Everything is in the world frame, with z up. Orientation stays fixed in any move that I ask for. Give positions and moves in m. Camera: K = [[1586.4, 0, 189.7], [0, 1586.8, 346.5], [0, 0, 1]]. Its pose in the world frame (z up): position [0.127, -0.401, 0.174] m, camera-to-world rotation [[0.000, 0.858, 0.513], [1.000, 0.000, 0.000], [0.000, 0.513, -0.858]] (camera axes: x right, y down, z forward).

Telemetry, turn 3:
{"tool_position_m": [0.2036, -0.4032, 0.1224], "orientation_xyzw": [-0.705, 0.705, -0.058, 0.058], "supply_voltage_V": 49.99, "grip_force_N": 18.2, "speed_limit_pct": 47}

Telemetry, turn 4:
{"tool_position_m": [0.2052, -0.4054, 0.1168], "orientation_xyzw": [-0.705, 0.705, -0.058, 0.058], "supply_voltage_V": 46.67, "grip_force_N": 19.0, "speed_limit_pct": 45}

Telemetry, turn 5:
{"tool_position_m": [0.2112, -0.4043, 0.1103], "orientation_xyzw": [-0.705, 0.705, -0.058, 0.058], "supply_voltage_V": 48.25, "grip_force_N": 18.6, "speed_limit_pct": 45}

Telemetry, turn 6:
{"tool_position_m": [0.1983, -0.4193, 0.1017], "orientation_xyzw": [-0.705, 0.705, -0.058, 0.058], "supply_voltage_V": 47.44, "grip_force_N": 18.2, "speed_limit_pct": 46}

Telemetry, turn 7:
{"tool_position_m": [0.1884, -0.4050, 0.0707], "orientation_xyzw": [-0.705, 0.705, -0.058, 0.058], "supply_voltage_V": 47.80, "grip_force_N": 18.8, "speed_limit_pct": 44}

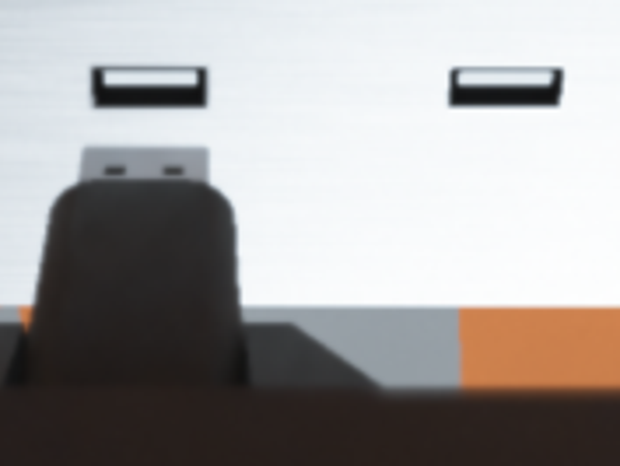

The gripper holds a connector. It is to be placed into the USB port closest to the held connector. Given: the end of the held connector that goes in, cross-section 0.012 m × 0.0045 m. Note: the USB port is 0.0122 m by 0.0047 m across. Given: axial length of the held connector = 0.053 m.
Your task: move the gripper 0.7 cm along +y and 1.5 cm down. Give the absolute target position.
[0.1884, -0.3980, 0.0557]

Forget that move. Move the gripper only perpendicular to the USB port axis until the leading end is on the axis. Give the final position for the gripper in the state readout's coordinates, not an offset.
[0.1883, -0.4051, 0.0707]

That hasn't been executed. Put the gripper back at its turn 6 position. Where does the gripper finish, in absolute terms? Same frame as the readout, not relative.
[0.1983, -0.4193, 0.1017]
